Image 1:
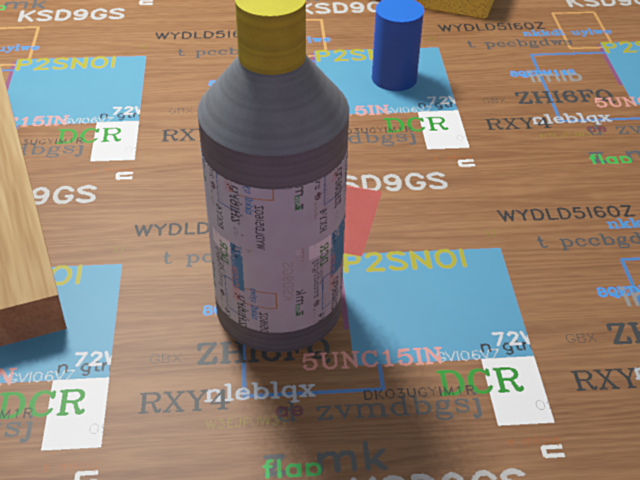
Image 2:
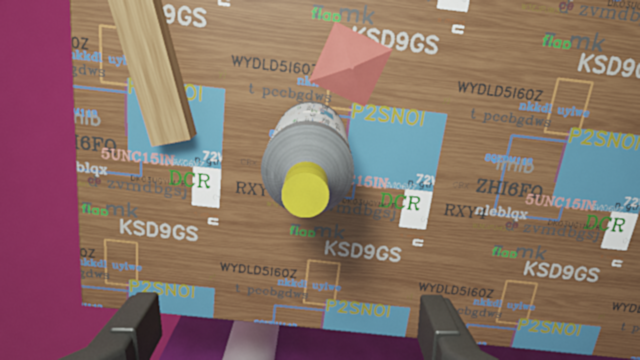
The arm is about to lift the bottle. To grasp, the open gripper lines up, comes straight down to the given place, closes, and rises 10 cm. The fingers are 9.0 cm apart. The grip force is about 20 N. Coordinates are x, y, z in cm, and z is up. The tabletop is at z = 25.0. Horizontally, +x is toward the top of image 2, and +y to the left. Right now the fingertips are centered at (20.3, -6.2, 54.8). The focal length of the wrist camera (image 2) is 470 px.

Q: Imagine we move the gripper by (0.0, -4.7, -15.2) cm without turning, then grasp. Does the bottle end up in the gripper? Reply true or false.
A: false

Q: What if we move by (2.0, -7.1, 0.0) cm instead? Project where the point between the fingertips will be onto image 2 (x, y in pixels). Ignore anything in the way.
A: (499, 265)

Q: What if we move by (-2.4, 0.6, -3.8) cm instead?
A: (282, 313)

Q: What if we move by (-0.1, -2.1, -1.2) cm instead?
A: (347, 298)

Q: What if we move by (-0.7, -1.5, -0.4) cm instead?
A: (332, 326)

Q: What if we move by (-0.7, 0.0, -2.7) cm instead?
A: (294, 292)

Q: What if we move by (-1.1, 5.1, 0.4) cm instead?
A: (145, 348)
